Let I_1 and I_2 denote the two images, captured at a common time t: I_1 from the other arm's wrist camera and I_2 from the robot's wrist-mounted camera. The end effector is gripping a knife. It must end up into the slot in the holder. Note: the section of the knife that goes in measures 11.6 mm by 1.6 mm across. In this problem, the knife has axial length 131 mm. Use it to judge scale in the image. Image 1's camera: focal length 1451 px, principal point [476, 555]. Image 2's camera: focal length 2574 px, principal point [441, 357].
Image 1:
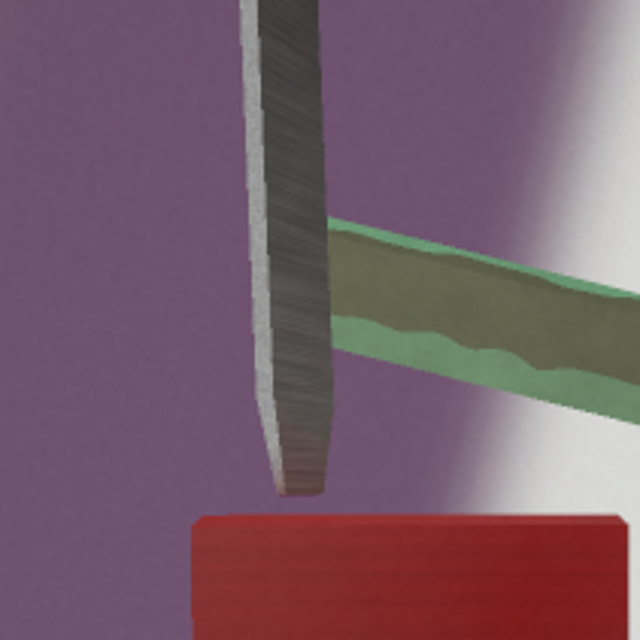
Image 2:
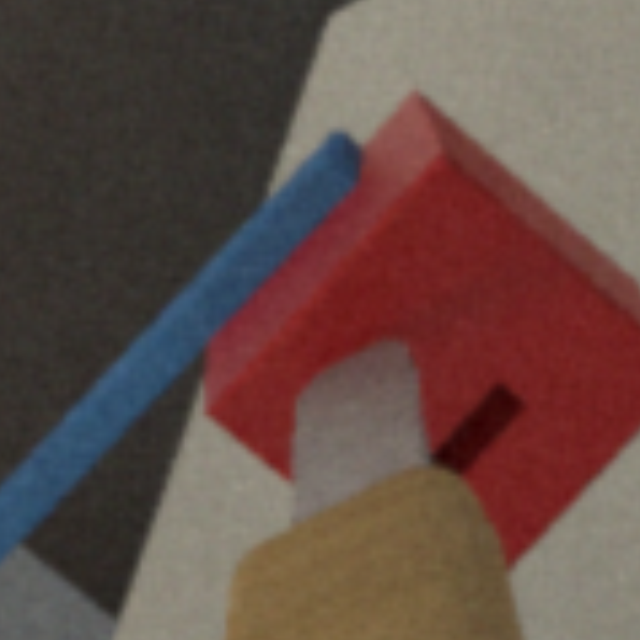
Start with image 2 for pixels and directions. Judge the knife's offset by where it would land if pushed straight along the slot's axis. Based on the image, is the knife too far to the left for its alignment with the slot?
Yes

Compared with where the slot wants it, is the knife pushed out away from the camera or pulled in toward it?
Pulled in

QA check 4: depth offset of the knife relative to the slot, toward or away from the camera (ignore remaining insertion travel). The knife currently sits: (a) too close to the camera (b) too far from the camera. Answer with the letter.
a

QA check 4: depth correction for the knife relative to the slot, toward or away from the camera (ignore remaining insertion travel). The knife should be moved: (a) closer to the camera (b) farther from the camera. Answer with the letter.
b

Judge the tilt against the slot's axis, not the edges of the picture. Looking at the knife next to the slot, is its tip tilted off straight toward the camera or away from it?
Its tip is tilted off away from the camera.

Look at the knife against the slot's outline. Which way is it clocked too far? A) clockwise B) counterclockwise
A
